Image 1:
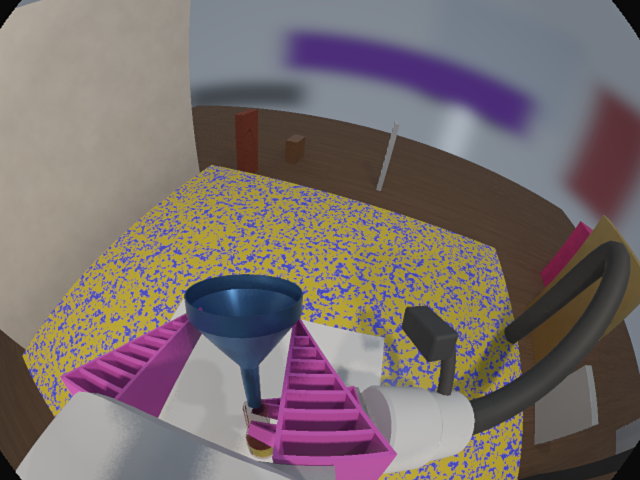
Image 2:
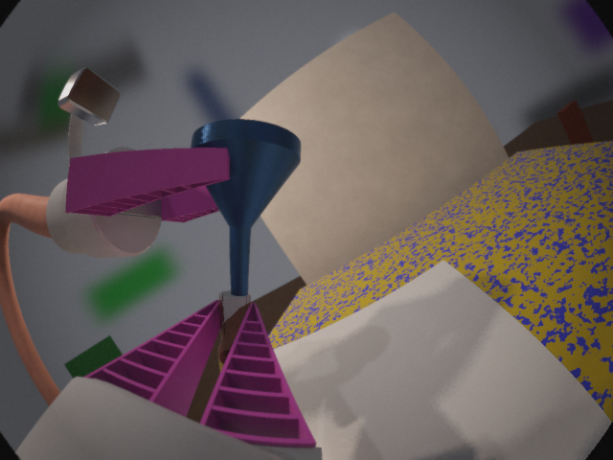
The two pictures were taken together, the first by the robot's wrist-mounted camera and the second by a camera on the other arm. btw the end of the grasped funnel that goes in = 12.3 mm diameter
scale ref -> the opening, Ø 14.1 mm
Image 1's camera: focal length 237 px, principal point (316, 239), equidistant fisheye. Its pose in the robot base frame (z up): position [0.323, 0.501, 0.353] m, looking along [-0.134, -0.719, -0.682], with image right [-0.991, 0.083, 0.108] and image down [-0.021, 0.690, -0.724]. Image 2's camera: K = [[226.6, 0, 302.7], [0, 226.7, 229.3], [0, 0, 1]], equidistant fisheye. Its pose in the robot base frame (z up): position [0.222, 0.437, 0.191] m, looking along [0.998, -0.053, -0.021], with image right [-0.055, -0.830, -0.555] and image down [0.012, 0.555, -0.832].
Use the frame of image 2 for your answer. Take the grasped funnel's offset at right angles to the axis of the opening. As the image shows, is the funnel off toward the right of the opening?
Yes

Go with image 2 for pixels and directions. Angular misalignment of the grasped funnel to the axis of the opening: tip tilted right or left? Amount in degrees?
0°
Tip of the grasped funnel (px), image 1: (254, 403)
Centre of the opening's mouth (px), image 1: (255, 406)
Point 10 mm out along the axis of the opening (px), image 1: (253, 397)
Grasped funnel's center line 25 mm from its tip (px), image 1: (250, 378)
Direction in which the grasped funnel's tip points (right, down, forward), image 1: [-0.04, 0.99, 0.13]
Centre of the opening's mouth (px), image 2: (234, 294)
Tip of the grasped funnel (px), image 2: (239, 293)
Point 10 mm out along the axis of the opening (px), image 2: (234, 276)
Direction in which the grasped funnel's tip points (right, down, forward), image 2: [-0.03, 1.00, -0.01]
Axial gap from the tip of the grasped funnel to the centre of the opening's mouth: 0 mm
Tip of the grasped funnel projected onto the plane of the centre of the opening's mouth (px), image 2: (239, 294)
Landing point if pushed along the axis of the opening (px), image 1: (254, 403)

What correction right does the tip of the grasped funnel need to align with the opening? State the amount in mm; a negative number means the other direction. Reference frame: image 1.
0

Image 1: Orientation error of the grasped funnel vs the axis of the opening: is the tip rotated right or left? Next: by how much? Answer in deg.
0°

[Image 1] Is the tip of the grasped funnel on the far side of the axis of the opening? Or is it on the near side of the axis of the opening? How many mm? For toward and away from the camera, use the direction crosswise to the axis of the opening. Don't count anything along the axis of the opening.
3 mm to the far side

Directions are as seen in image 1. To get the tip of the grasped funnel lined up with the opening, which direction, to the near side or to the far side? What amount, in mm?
3 mm to the near side
